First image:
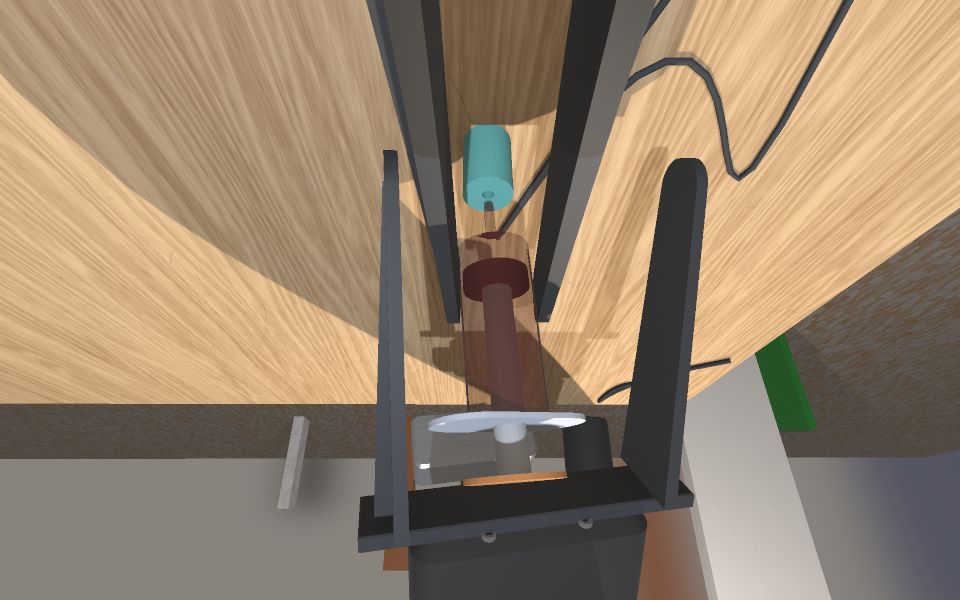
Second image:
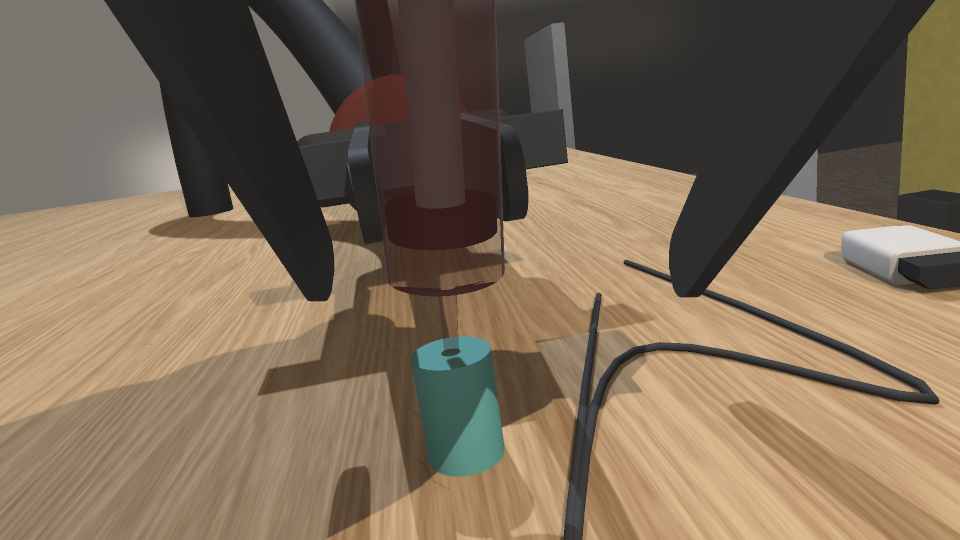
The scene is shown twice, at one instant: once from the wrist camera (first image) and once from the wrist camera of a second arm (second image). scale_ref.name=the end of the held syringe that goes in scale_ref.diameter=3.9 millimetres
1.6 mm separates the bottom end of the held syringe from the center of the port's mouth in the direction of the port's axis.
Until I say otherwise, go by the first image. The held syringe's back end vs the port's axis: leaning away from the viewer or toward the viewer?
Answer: away
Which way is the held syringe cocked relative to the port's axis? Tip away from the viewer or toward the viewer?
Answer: toward
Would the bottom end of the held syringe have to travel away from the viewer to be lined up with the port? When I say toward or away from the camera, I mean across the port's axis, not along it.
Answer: no
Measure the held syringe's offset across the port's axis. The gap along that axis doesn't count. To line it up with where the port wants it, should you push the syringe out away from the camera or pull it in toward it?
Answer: Pull in
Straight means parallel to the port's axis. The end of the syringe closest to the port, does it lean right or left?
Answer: It leans left.
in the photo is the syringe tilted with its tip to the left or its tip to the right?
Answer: left
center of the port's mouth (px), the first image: (488, 194)
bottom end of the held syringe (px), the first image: (488, 204)
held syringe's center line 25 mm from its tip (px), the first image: (494, 269)
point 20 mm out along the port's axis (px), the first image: (489, 242)
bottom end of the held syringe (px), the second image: (451, 351)
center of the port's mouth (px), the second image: (450, 352)
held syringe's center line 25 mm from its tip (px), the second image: (443, 237)
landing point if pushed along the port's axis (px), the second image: (452, 357)
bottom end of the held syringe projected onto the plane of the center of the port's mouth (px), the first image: (488, 200)
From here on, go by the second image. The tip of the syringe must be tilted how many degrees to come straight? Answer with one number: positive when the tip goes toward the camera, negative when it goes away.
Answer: +6°
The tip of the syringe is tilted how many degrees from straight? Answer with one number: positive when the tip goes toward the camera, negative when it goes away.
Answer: -6°
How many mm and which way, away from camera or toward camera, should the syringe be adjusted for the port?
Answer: 3.0 mm away from the camera.
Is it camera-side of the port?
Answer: Yes.
